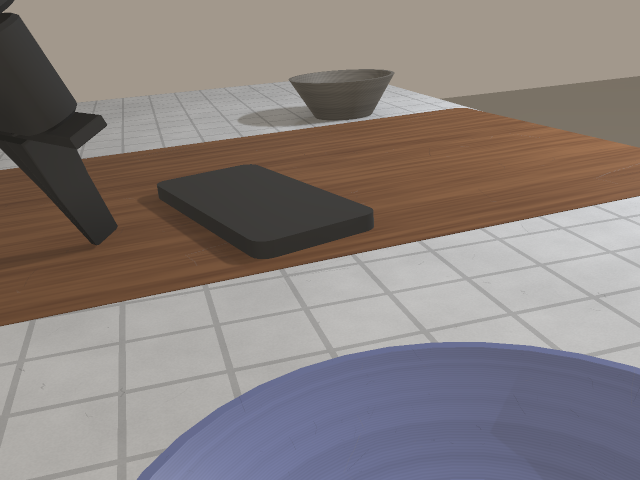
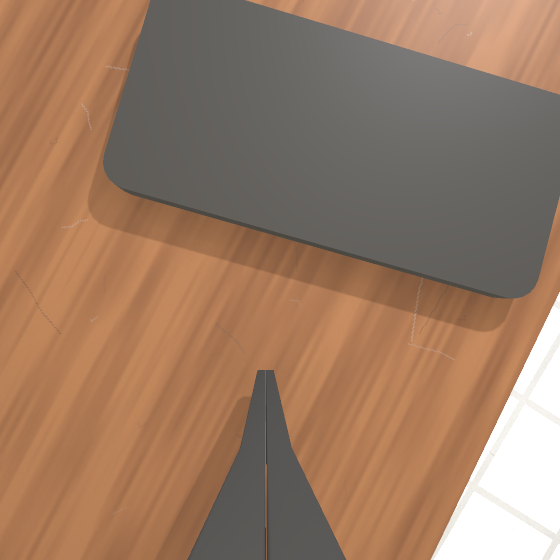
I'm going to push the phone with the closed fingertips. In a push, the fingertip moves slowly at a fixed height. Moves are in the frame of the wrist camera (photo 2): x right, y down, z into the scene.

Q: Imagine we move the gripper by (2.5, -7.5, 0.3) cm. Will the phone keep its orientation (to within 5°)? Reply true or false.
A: true

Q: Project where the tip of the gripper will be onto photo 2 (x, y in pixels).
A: (334, 179)

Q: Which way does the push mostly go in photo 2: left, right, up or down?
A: up

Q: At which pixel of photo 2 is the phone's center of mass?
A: (343, 145)

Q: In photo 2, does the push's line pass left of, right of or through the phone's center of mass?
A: Through it

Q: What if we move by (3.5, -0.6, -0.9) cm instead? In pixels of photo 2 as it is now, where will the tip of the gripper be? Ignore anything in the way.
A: (368, 377)
